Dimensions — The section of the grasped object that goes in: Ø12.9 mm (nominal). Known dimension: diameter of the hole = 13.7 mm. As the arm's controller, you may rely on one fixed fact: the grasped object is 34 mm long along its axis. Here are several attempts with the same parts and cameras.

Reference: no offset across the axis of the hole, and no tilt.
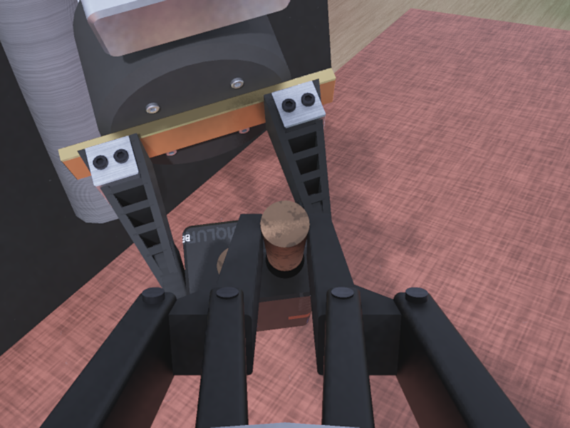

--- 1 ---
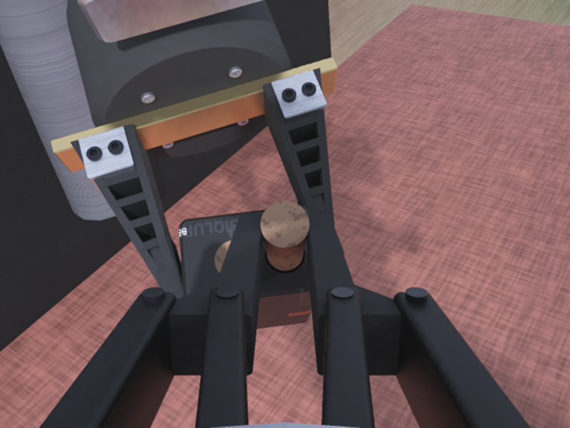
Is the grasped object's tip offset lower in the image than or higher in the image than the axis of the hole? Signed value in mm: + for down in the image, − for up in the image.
0

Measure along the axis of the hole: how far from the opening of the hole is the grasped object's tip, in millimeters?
Hard to tell from nearly end-on: roughly 0 to 13 mm. A look from the side would help.
